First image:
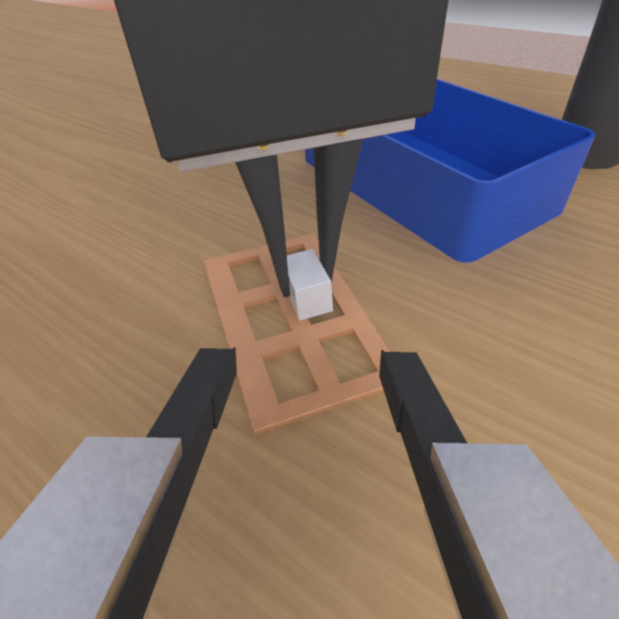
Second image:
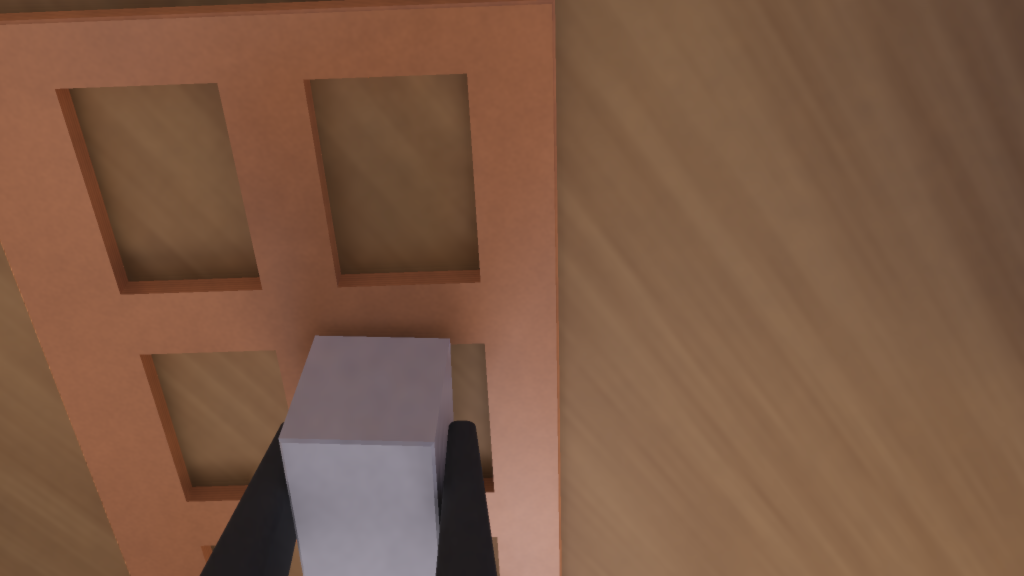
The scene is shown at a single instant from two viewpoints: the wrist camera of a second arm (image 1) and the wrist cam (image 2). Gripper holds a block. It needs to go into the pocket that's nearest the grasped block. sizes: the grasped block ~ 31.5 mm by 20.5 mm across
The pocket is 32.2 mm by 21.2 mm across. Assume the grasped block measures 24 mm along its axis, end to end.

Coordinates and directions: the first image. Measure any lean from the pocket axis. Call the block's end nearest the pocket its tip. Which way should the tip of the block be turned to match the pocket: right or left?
Left

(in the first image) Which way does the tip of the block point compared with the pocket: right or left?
Right

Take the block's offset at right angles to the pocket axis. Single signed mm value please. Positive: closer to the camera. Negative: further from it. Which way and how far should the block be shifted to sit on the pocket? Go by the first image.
1.8

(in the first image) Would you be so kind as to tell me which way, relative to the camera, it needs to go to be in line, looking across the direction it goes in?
Toward the camera

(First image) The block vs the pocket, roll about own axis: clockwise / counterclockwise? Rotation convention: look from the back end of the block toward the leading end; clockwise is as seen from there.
clockwise

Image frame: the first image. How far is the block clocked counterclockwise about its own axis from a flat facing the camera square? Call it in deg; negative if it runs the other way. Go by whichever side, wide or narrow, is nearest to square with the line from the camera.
+12.7

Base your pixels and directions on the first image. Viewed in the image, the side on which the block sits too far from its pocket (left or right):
Left

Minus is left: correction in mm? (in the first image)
6.1 mm

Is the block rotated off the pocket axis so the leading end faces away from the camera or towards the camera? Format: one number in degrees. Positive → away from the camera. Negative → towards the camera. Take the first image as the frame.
+0.4

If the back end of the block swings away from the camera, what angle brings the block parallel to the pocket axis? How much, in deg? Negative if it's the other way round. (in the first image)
+0.4
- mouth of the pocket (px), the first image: (318, 302)
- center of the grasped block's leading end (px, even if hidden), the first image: (308, 298)
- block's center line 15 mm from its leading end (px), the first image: (305, 280)
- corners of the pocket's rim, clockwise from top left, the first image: (293, 290), (325, 281), (345, 315), (310, 325)
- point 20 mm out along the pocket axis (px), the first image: (317, 276)
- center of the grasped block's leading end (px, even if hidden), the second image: (390, 414)
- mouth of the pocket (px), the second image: (425, 424)
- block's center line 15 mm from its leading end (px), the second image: (375, 481)
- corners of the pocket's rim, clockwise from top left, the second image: (347, 347), (484, 343), (494, 492), (372, 496)
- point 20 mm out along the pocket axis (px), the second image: (415, 515)
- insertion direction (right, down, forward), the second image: [-0.01, -0.55, 0.84]
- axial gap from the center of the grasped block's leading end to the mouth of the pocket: 1.5 mm
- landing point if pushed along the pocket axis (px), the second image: (391, 408)
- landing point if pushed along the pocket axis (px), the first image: (308, 300)
